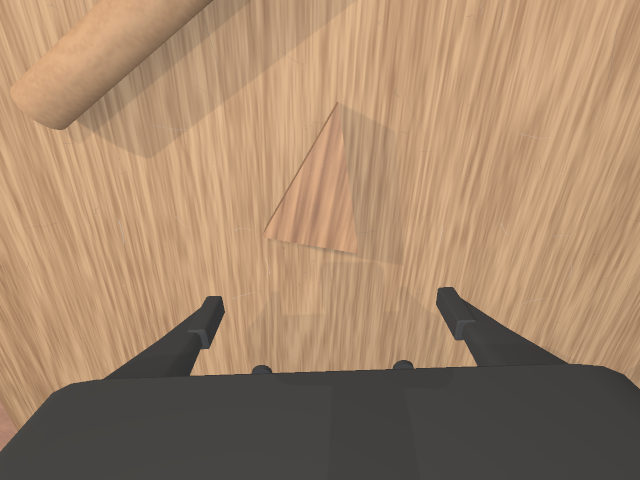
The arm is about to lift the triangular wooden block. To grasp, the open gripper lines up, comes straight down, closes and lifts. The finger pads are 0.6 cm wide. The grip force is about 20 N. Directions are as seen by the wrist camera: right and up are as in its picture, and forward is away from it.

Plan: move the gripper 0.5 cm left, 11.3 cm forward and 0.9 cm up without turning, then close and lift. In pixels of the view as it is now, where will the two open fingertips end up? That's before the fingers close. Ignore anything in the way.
(260, 263) and (375, 258)

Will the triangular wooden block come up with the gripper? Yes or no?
No
